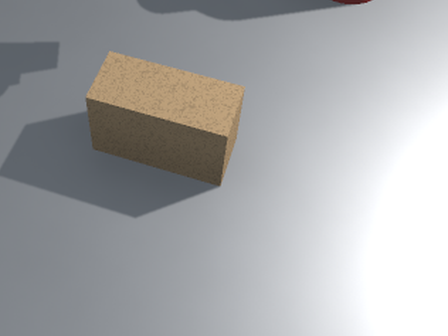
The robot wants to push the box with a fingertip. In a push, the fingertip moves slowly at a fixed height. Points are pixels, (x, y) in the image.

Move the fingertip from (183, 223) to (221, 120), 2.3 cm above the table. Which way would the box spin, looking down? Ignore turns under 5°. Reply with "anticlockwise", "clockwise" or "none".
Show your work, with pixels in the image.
In the image, it goes mostly up.
The center of mass is at (165, 119).
The push's line passes right of the center of mass.
Pushing up, right of the center of mass, turns it counterclockwise.
Answer: anticlockwise
